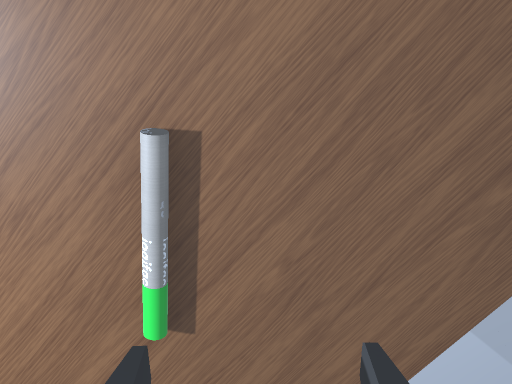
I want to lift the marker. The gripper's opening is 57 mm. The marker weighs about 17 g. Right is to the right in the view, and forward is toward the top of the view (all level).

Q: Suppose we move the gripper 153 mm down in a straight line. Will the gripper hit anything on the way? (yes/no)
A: no
